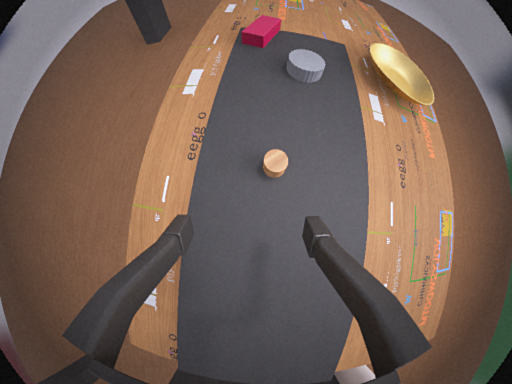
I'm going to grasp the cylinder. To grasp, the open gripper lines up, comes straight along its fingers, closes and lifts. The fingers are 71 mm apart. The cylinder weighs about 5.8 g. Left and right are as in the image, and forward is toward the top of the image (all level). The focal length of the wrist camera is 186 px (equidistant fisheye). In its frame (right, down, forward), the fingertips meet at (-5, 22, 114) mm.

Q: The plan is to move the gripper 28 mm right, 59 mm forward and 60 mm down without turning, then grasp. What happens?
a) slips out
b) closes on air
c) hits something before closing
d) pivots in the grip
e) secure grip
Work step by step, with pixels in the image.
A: Open fingertips: (242, 167) and (312, 169)
Their height above the table: 20 mm
Way in: clear.
The fingers overlap it by 3 mm from their tips.
They meet a corner or a slope.
That's too steep for friction to hold.
Answer: a

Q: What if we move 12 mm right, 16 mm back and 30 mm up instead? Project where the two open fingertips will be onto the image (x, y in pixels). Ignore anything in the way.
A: (196, 258) and (342, 256)

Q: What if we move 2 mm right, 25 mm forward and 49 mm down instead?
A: (212, 199) and (290, 200)

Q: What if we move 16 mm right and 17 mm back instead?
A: (216, 252) and (326, 251)

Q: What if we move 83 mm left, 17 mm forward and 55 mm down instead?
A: (138, 206) and (199, 209)
